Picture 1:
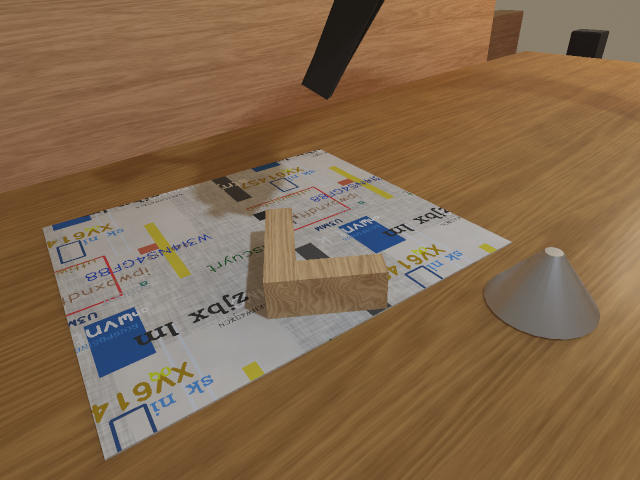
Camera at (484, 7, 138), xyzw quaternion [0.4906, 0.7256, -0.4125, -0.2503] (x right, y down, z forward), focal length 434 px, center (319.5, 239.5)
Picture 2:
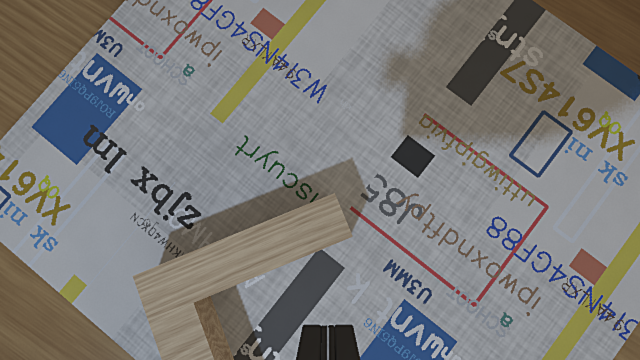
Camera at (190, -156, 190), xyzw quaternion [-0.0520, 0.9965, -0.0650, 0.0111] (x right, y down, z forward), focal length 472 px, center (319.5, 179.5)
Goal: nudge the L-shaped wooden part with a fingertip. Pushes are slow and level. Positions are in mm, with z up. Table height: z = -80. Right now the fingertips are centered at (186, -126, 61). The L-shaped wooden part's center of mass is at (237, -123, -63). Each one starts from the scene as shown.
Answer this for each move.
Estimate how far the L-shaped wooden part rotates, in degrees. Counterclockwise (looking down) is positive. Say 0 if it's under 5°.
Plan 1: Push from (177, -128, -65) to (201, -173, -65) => 23
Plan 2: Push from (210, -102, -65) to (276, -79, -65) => -40
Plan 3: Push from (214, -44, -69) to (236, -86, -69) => -10
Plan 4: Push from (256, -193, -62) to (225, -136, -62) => -26
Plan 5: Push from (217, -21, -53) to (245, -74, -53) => -12
